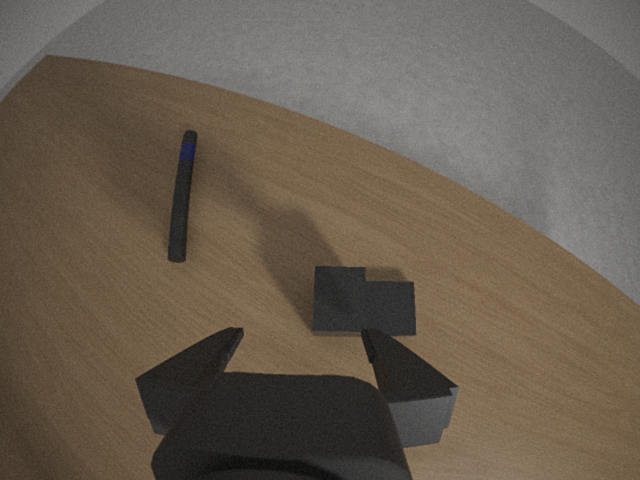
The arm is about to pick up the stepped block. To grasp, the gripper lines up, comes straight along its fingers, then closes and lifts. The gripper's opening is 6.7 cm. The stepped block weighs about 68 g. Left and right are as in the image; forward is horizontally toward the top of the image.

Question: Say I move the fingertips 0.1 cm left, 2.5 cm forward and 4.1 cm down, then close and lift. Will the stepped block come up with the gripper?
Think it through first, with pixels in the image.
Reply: Open fingertips: (258, 303) and (350, 303)
Their height above the table: 1.3 cm
Way in: a finger hits the stepped block at (357, 326).
Answer: No.

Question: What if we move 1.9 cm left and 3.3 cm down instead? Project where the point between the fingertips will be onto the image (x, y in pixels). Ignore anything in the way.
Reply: (276, 336)

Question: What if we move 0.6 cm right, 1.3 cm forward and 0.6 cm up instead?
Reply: (311, 309)

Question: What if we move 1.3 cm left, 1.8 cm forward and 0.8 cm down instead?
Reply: (281, 304)

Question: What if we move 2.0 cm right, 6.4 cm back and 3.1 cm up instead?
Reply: (341, 460)

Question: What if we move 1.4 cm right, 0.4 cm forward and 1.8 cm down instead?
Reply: (325, 329)

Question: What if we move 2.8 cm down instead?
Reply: (304, 336)

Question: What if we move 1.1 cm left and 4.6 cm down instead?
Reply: (290, 338)

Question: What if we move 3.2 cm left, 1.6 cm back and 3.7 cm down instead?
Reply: (258, 358)
